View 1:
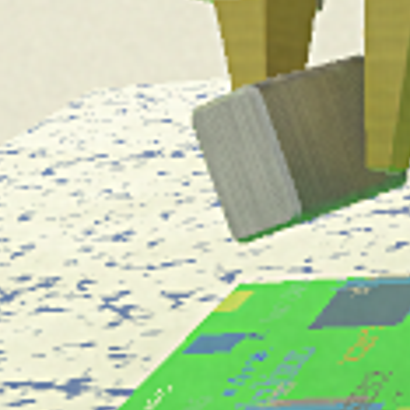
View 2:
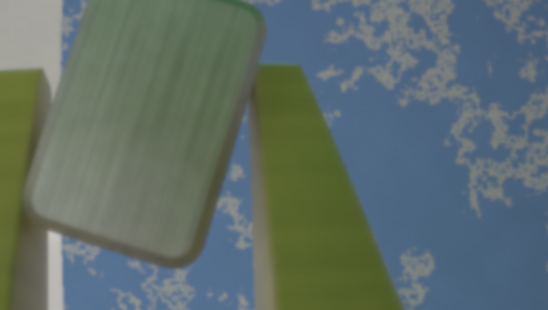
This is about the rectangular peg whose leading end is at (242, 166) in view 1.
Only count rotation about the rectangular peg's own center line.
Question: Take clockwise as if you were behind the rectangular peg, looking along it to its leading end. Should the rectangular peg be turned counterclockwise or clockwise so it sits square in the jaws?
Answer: Counterclockwise
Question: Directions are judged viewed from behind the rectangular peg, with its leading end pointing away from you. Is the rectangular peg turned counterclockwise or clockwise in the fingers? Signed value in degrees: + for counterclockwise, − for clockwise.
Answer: -18
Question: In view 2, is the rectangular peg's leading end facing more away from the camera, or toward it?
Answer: Away
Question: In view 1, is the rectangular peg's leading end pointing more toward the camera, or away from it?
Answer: Toward
